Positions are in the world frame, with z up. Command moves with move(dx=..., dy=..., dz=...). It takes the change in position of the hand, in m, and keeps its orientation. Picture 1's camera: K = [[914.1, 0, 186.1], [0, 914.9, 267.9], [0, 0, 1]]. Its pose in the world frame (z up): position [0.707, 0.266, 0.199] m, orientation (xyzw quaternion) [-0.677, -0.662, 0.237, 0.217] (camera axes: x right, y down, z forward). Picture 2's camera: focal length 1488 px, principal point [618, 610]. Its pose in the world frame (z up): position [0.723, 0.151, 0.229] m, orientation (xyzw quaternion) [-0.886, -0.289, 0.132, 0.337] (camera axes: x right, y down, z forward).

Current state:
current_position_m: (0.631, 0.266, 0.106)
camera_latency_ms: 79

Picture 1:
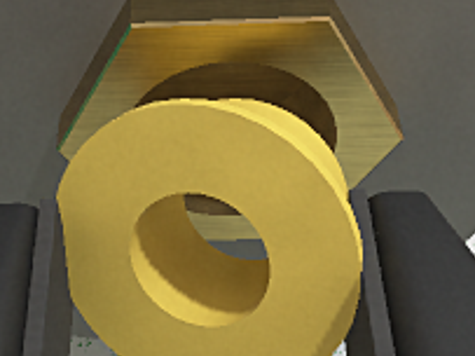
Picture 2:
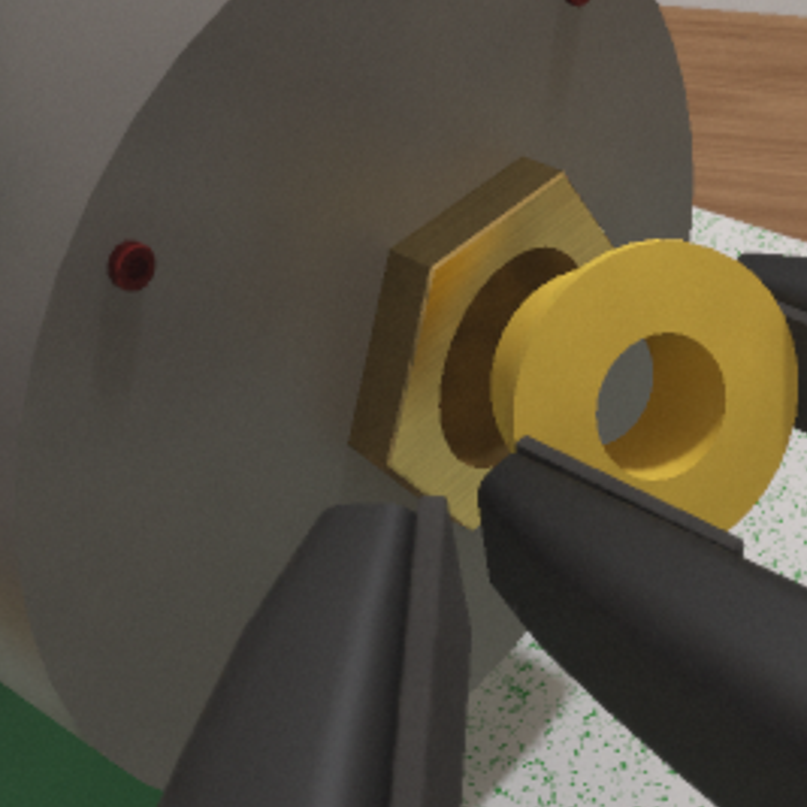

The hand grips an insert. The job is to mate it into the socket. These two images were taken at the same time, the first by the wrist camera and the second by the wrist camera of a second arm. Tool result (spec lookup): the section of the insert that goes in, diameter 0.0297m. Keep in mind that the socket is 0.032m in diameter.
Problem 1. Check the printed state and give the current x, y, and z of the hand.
(0.631, 0.266, 0.106)
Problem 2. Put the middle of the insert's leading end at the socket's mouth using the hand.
move(dx=-0.012, dy=-0.002, dz=-0.001)
